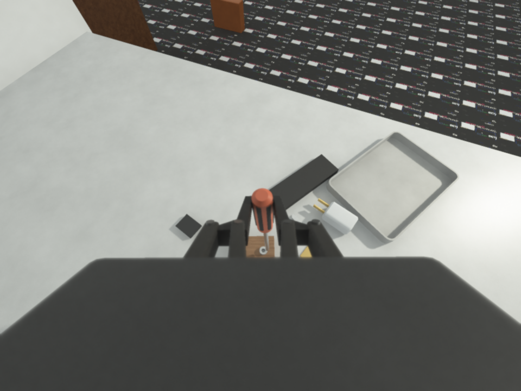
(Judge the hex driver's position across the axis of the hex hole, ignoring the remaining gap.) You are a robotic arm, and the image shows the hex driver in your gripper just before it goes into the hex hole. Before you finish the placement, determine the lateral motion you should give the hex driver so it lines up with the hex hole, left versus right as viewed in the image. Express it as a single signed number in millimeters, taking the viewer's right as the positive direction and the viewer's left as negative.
-5 mm

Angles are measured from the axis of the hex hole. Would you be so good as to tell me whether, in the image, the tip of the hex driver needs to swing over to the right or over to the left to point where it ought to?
It needs to swing 2° over to the left.

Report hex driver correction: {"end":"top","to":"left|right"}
{"end":"top","to":"right"}
